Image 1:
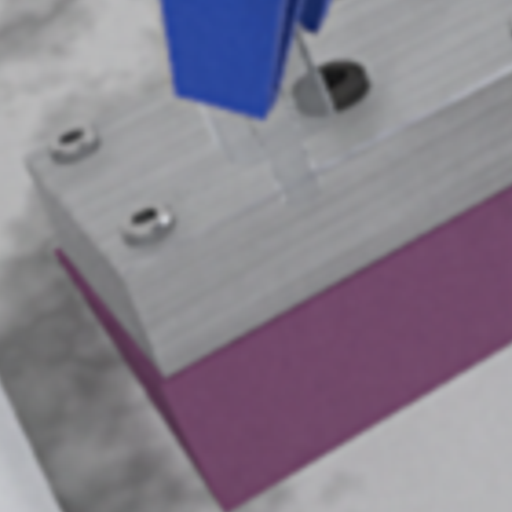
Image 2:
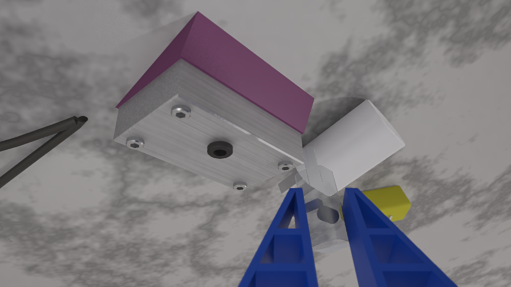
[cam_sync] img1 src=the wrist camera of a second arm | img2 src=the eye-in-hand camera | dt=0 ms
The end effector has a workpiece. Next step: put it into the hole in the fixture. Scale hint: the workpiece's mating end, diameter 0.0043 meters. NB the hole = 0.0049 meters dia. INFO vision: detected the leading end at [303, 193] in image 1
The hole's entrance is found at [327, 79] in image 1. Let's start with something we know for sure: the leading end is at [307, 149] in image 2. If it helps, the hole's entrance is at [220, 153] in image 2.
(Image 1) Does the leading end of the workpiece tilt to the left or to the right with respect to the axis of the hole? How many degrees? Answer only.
Right, 3 deg
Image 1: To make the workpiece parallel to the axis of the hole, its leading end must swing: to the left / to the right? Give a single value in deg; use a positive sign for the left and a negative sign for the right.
3
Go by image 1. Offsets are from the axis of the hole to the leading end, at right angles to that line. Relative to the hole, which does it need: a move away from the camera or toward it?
away
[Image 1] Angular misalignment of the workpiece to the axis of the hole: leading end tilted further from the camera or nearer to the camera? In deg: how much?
Further, 5 deg
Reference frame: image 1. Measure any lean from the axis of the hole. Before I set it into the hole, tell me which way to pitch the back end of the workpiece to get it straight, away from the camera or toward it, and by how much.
Away from the camera by 5°
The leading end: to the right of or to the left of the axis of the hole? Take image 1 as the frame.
Left
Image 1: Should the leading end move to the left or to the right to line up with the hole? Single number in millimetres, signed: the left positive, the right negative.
-6.8
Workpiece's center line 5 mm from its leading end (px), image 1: [288, 158]
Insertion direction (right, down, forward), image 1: [0.22, 0.87, 0.43]
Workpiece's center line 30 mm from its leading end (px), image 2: [328, 233]
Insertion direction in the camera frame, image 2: [-0.04, -0.85, 0.52]
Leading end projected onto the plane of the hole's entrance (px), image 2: [306, 138]
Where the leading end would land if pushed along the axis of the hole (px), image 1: [315, 227]
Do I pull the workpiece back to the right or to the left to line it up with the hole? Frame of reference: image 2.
left
